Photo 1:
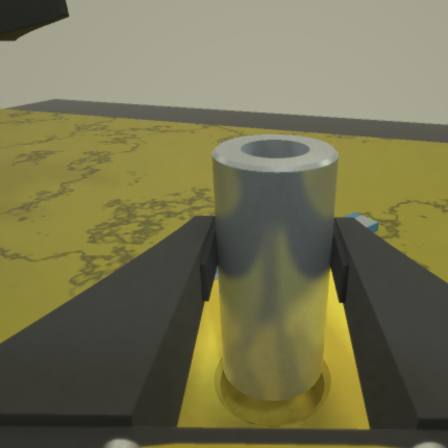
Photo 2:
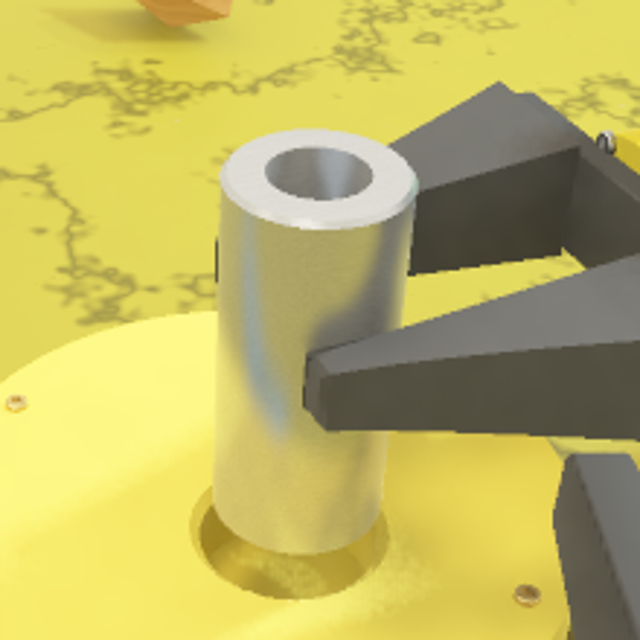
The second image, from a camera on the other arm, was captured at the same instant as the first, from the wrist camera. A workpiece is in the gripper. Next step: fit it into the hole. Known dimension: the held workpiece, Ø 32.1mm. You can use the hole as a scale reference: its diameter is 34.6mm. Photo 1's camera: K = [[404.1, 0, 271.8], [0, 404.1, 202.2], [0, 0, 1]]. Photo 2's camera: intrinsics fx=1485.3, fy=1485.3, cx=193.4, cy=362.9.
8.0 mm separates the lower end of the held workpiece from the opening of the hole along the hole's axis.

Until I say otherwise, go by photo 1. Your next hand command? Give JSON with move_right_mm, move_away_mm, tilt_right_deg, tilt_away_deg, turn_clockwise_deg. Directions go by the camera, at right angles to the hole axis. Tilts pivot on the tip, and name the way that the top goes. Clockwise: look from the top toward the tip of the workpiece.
{"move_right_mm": 0.0, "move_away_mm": 1.1, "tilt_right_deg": 0, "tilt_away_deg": 0, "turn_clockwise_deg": 0}
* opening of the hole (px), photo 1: (272, 374)
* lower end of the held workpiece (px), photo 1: (272, 358)
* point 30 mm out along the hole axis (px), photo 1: (273, 300)
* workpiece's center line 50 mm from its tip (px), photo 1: (274, 218)
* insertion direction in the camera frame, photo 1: [-0.01, 0.92, 0.39]
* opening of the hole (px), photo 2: (289, 528)
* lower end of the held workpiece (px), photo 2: (296, 495)
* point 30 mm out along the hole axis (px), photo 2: (297, 405)
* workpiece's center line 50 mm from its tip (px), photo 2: (311, 274)
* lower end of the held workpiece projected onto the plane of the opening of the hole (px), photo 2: (294, 526)
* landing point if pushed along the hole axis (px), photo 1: (272, 377)
